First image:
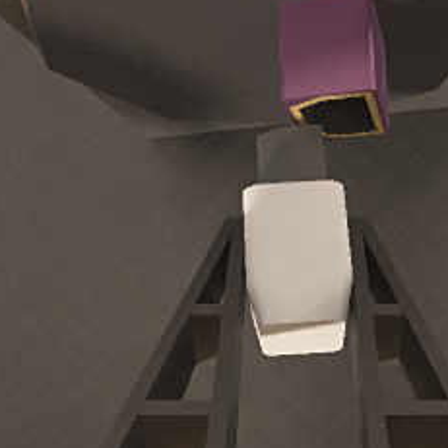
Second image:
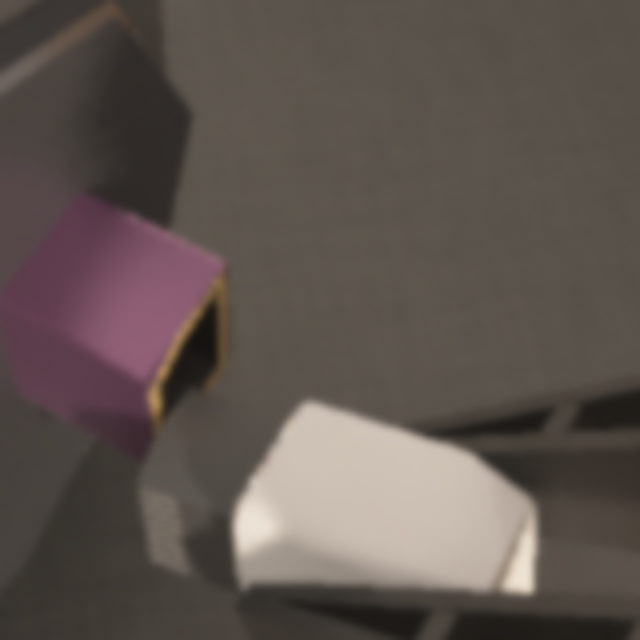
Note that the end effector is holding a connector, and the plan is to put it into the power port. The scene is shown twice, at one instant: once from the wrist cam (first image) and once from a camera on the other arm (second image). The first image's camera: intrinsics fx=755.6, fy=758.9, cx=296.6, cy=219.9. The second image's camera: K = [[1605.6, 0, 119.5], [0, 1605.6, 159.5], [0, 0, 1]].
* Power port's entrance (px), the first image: (338, 117)
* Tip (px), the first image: (289, 150)
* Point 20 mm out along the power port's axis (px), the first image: (343, 247)
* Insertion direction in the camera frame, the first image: [-0.02, -0.97, 0.24]
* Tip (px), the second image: (169, 481)
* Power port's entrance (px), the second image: (190, 370)
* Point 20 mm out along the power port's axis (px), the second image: (392, 477)
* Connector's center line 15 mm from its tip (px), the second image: (325, 538)
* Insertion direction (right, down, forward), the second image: [-0.84, -0.41, 0.36]
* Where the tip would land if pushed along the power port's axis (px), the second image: (140, 465)
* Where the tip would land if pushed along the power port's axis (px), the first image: (289, 132)

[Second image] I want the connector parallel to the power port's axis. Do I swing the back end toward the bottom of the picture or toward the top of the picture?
Down

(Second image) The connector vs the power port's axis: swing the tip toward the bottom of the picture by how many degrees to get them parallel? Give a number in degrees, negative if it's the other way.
-9

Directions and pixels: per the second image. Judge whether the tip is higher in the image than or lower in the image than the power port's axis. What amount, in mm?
Lower, 9 mm

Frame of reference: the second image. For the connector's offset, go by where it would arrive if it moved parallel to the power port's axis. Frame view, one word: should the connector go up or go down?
up

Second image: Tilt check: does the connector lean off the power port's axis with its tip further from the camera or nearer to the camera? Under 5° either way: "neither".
Further

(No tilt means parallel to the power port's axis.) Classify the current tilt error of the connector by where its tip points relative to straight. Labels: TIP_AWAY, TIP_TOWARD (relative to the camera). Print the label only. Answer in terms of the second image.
TIP_AWAY

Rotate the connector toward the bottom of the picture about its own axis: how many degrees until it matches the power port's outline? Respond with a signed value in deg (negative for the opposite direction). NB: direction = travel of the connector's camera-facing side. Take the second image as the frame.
13

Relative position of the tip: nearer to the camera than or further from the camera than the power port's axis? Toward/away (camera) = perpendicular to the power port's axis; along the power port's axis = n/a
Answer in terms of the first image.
Further

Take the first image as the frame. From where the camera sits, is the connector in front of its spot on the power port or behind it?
behind
